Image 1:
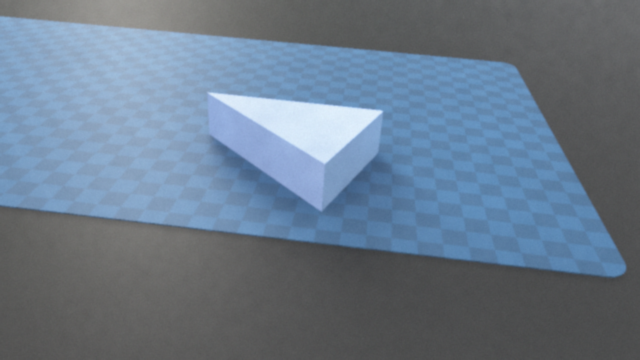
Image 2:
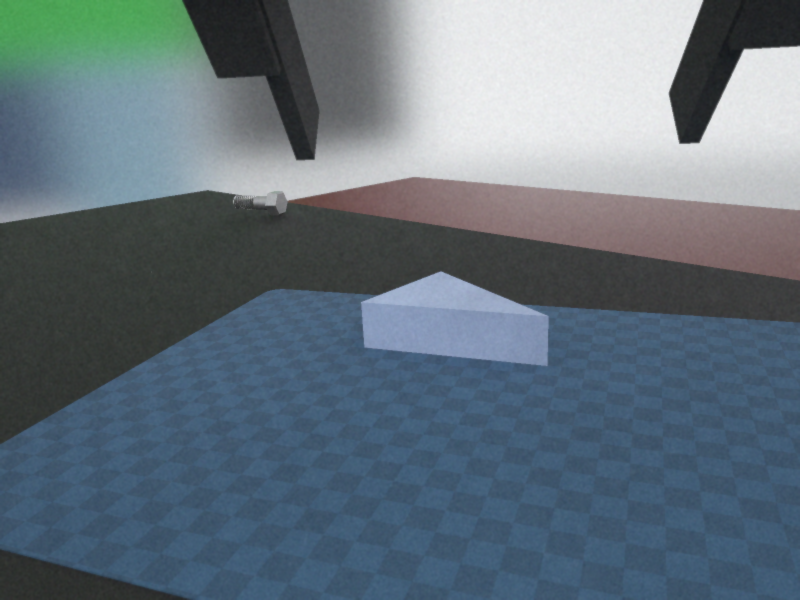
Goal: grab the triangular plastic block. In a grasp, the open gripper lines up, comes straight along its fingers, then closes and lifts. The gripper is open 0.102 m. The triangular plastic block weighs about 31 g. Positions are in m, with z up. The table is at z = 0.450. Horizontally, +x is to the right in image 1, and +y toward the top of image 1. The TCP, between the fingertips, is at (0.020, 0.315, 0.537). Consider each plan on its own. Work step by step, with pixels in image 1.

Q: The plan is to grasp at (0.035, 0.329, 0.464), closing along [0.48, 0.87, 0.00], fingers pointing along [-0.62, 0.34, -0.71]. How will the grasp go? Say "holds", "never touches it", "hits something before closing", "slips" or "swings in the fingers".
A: Open fingertips: (226, 107) and (337, 47)
Their height above the table: 0.014 m
Way in: a finger hits the triangular plastic block at (254, 111).
Answer: hits something before closing

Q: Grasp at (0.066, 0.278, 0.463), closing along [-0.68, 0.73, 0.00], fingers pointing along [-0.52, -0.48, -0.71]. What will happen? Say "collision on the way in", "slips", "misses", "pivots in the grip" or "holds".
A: Open fingertips: (280, 85) and (463, 175)
Their height above the table: 0.013 m
Way in: clear.
The fingers overlap it by 0.009 m from their tips.
They meet a corner or a slope.
That's too steep for friction to hold.
Answer: slips
